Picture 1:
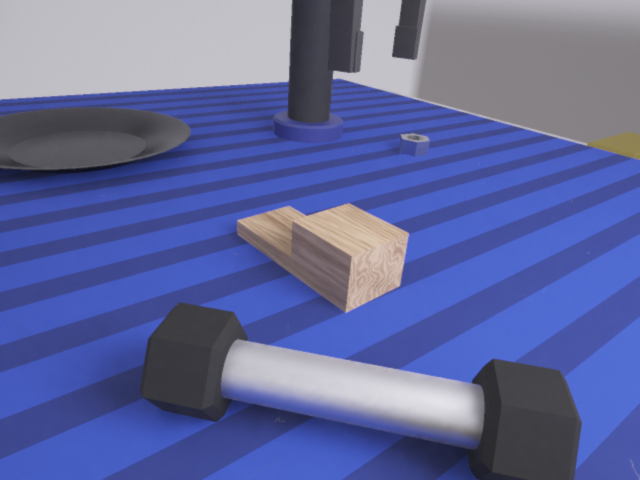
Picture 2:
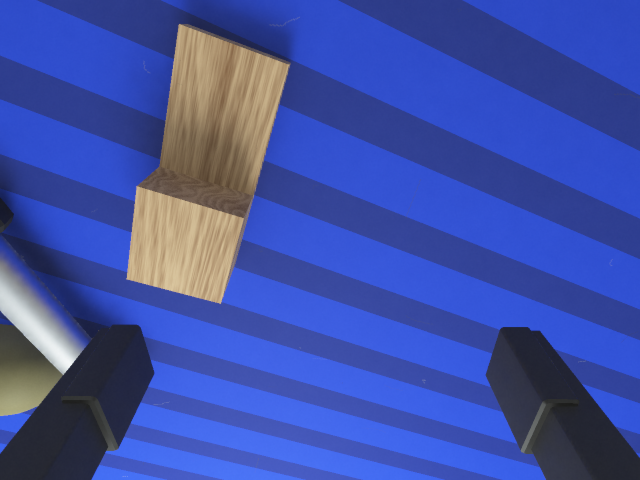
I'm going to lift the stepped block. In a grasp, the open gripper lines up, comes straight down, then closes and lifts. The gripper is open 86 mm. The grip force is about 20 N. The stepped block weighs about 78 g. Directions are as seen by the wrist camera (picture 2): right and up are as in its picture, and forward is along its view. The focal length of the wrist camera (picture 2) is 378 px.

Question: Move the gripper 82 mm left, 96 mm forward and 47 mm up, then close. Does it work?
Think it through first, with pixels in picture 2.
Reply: Open fingertips: [71, 201] and [242, 202]
Their height above the table: 17 mm
Way in: a finger hits the stepped block at [234, 214].
Answer: No
